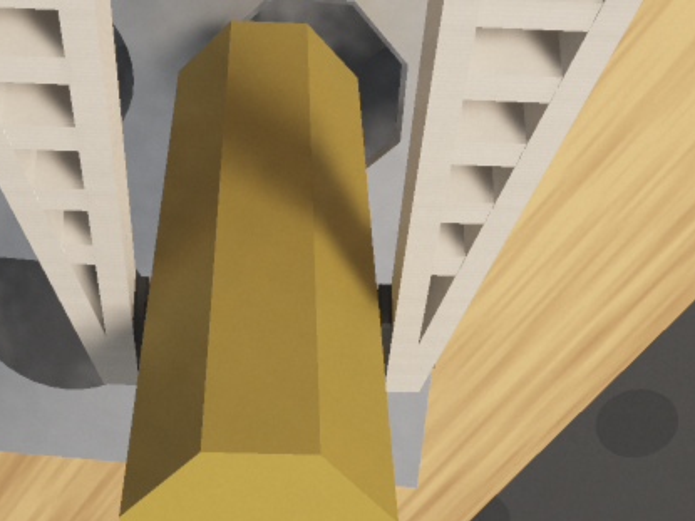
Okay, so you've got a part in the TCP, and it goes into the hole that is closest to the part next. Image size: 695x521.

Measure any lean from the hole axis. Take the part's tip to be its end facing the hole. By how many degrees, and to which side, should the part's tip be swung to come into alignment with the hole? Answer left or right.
5 degrees, right
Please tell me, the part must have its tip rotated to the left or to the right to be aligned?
To the right.
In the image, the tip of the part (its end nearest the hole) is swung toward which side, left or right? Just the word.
left
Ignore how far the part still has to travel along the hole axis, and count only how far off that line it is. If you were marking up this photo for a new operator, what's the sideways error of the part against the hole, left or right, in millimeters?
Left, 6 mm
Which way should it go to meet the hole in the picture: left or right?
Right
